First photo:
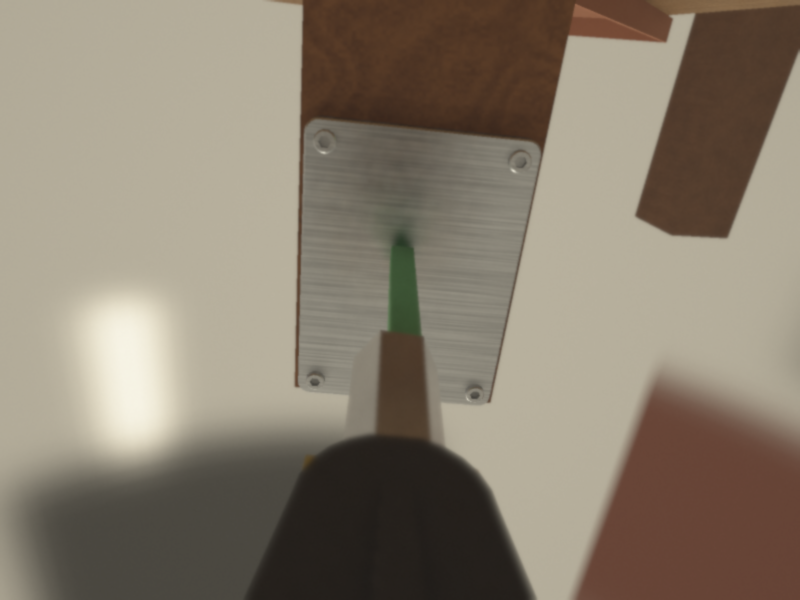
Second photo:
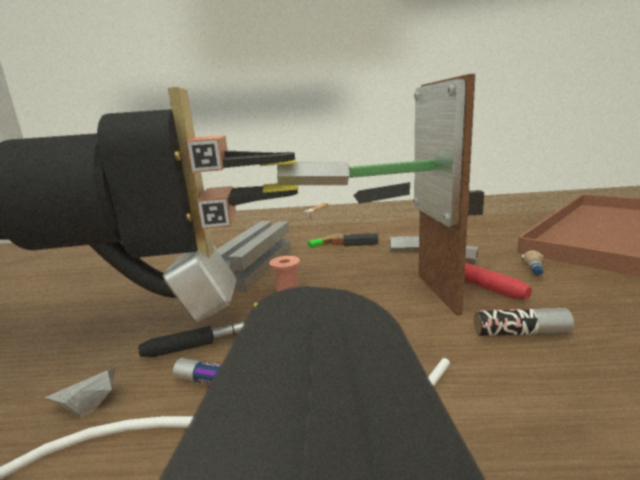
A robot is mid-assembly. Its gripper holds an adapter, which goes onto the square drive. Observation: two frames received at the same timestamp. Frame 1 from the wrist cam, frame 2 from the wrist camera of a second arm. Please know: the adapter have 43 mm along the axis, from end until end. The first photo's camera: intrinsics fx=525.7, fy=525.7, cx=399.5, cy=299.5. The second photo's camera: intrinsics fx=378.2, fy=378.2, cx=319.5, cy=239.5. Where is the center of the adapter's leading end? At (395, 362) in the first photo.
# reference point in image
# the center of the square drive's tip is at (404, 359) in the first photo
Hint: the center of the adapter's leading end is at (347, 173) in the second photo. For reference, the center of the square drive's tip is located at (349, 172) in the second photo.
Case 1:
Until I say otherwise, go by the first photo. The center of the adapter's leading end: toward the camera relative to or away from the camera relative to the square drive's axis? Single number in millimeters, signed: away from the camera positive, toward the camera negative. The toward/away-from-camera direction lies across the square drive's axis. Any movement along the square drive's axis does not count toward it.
-0.4
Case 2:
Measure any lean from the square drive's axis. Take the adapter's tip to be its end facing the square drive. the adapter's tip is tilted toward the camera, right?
yes
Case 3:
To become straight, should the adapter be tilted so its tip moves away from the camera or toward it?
It should be tilted so its tip moves away from the camera.
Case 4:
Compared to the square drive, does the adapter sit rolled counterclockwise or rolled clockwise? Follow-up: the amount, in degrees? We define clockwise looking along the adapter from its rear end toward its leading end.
clockwise, 4°
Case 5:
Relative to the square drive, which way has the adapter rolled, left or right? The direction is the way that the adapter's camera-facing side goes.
right
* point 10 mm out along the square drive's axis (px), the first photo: (405, 390)
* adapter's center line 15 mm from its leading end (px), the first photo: (395, 418)
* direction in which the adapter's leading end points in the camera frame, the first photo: [0.00, -0.50, 0.87]
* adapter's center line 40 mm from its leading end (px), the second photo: (282, 173)
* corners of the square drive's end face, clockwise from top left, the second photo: (347, 166), (349, 167), (350, 178), (348, 176)
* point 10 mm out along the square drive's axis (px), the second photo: (333, 173)
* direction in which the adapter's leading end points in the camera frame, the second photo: [0.99, -0.02, 0.12]
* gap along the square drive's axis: 1.6 mm
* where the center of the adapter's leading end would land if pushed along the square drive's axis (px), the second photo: (349, 173)
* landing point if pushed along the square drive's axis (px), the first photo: (395, 357)
